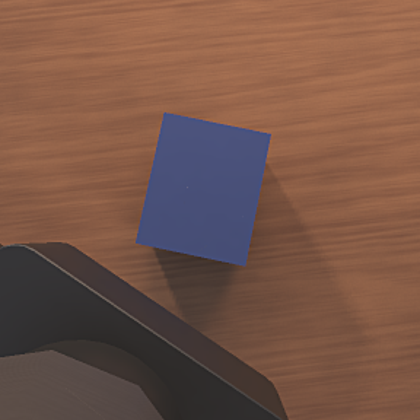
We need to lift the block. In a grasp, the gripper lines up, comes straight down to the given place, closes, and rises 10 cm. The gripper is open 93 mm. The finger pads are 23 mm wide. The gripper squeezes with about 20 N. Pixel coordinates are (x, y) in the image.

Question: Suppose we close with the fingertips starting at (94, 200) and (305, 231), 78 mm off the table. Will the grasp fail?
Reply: Yes.
